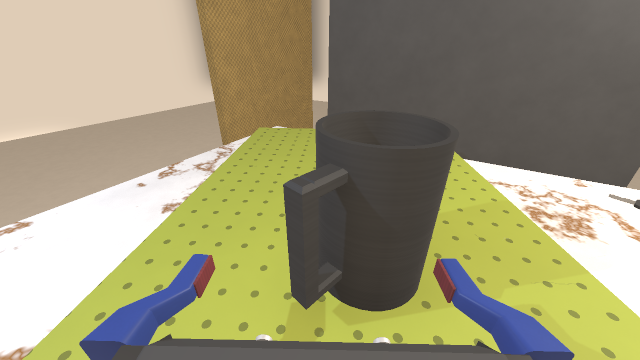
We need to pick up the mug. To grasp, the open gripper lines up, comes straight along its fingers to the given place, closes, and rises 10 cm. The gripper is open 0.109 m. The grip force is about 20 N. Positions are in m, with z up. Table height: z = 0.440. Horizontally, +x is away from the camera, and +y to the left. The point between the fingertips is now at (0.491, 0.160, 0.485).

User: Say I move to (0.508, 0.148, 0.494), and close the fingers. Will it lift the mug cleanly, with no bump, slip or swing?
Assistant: Yes

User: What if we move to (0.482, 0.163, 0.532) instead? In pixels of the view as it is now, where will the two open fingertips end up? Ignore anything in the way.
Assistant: (173, 189) and (462, 193)

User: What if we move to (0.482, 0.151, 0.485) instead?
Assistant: (225, 274) and (460, 279)

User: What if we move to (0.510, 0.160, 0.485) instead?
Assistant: (226, 235) and (420, 238)

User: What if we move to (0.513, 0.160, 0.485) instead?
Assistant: (228, 232) and (418, 235)

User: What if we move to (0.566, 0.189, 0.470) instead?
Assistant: (216, 204) and (353, 206)

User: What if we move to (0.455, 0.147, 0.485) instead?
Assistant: (212, 334) and (510, 341)

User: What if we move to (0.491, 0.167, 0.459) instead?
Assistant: (210, 297) and (410, 301)

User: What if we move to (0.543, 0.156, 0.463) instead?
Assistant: (252, 229) and (403, 232)
